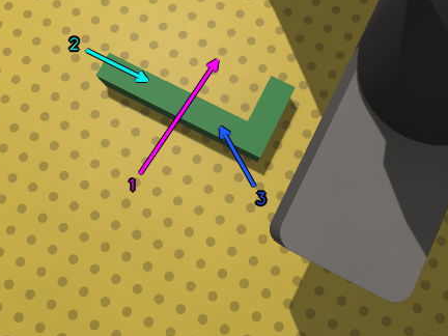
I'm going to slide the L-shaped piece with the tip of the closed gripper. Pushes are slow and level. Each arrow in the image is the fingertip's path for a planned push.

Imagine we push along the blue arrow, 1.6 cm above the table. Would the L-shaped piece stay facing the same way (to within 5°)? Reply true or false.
false
